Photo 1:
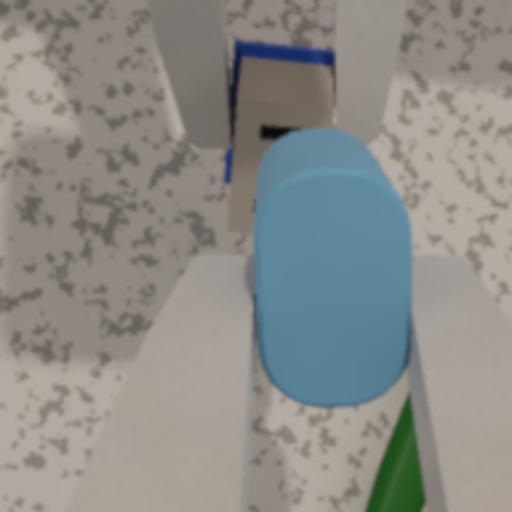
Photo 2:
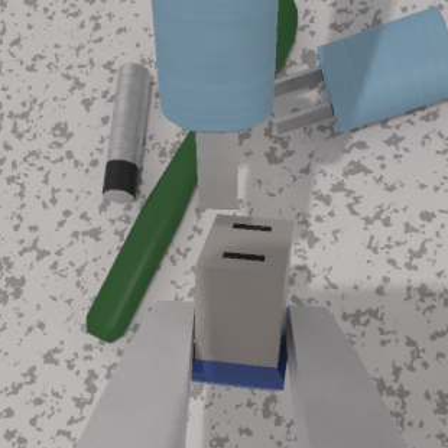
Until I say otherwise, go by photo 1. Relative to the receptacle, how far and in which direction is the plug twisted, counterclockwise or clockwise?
It's twisted 7° counterclockwise.

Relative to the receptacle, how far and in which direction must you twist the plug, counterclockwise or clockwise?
Twist it 7° clockwise.

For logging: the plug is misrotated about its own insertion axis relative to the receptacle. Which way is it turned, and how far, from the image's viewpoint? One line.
counterclockwise 7 degrees

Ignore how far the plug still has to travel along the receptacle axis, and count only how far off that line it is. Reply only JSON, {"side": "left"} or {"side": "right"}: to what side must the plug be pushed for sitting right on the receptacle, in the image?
{"side": "left"}

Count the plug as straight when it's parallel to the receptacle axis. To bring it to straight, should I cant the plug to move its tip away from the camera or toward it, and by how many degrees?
Tip toward the camera, 16°
